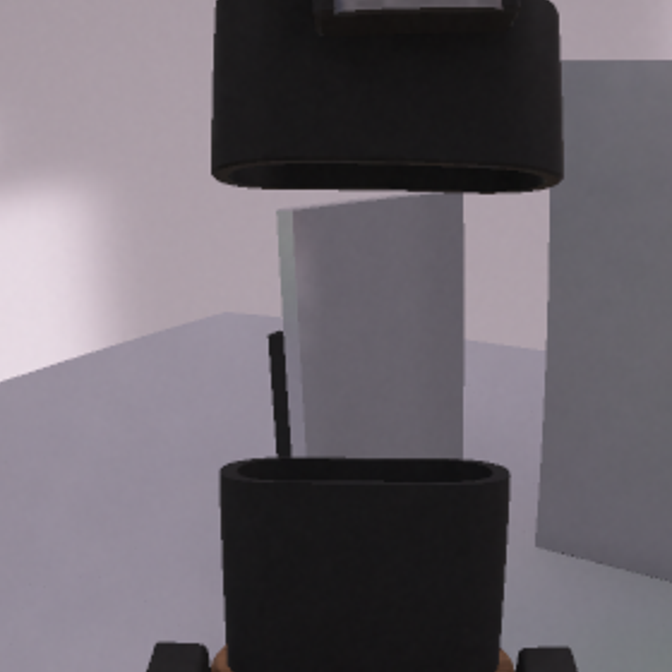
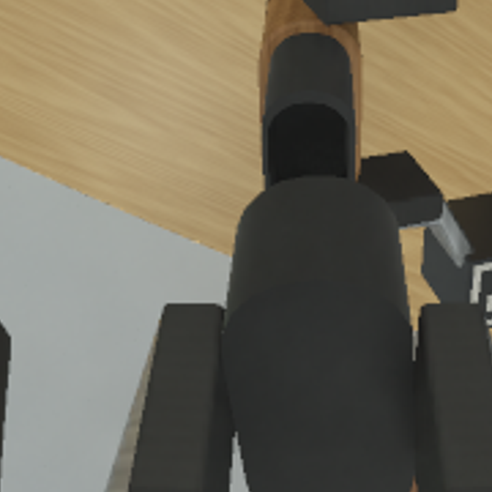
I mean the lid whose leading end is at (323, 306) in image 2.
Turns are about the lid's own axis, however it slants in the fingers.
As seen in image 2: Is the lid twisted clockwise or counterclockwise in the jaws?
counterclockwise

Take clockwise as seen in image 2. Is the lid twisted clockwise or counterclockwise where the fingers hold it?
counterclockwise

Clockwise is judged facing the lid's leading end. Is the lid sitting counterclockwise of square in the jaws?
no

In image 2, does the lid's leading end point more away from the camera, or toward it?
away

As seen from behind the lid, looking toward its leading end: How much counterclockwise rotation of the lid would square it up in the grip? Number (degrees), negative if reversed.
-4
